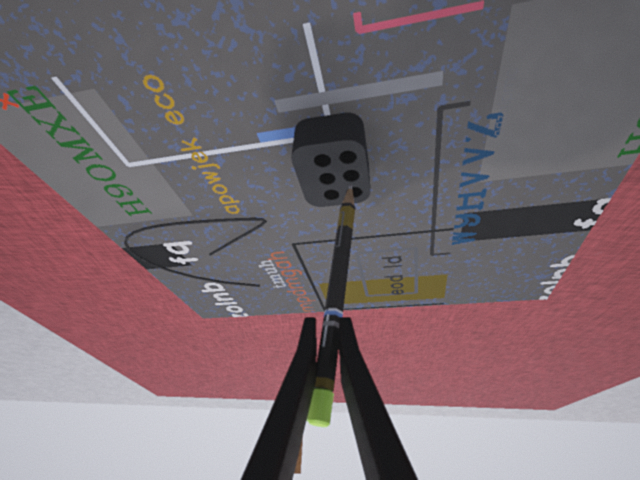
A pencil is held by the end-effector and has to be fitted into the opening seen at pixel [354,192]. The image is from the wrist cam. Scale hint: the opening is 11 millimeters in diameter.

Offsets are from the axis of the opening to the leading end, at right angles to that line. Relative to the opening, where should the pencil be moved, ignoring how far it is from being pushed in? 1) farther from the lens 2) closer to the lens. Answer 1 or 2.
1
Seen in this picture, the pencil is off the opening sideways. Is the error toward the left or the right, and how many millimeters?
Toward the left, 2.3 mm
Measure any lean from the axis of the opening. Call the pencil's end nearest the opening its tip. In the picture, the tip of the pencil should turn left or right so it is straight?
left
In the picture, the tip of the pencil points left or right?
right
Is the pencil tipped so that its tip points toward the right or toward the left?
Its tip points toward the right.
